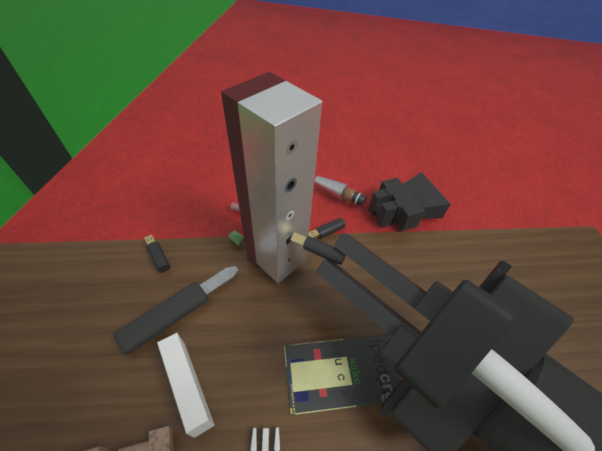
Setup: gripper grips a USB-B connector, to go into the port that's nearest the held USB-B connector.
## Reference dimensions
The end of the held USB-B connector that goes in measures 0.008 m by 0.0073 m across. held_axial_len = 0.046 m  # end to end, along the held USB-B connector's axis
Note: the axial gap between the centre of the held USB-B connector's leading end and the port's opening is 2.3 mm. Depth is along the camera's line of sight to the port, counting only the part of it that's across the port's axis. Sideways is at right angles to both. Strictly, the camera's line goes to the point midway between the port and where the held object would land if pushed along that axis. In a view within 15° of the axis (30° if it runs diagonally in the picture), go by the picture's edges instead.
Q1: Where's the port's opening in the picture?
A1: x=289, y=240
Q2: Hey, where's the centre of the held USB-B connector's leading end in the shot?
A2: x=293, y=236
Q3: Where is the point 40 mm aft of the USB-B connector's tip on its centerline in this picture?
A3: x=337, y=255
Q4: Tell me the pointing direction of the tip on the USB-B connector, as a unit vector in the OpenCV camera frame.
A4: [-0.89, -0.38, 0.26]
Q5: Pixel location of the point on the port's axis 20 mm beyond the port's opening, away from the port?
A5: x=306, y=254
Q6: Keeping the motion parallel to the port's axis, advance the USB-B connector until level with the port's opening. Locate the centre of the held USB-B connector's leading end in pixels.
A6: x=291, y=235
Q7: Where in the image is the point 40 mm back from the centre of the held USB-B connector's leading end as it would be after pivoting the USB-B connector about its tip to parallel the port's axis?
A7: x=328, y=266
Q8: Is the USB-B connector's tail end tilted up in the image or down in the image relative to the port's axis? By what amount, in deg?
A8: up, 15.4°
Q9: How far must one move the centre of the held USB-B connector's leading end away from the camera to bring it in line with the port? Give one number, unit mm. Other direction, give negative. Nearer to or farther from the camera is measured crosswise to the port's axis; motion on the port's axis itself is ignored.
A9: 3.4
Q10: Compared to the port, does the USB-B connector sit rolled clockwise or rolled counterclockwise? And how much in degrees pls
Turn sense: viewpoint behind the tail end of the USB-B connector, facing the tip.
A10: Hard to tell from this view: somewhere between 13.0° counterclockwise and 62.0° counterclockwise. I'd look again from closer, or from another side.
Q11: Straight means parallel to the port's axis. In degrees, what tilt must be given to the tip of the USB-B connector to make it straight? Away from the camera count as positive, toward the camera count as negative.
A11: +8.2°
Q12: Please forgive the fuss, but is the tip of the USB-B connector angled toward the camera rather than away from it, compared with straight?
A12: Yes
